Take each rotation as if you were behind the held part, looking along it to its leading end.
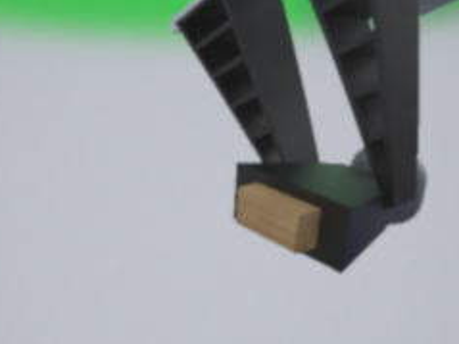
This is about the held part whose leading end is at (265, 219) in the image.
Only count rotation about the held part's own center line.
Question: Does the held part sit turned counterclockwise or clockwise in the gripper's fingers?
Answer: Counterclockwise
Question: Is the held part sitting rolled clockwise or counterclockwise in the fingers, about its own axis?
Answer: Counterclockwise
